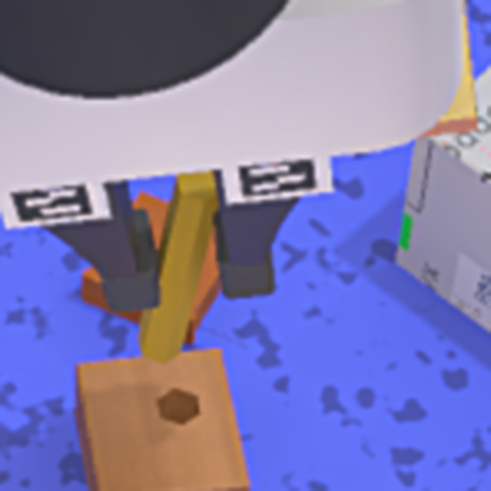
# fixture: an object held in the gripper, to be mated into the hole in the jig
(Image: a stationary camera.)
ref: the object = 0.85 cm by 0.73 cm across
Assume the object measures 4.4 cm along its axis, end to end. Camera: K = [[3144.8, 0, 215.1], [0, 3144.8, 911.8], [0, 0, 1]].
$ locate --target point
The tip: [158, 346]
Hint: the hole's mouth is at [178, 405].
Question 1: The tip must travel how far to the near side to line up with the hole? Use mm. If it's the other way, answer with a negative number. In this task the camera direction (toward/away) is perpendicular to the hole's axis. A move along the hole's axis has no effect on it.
-1.8
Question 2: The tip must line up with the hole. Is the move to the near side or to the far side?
far side
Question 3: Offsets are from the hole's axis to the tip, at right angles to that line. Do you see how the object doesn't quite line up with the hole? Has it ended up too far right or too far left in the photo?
It's ended up too far left.
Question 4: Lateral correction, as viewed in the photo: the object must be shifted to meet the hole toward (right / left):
Right
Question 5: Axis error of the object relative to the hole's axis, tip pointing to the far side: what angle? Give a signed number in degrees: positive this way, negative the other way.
-2.0
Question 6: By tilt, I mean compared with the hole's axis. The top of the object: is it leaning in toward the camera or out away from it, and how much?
Out away from the camera, 2.0 degrees
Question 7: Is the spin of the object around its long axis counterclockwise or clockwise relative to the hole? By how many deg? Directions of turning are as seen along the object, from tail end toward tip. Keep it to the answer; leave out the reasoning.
counterclockwise, 2.8°
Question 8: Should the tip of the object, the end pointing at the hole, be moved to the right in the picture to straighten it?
Yes
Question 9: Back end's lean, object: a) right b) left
a
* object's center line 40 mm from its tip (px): [195, 198]
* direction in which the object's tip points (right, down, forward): [-0.17, 0.48, 0.86]
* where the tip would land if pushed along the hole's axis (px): [154, 412]
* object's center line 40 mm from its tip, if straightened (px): [166, 201]
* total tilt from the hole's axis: 7.3°
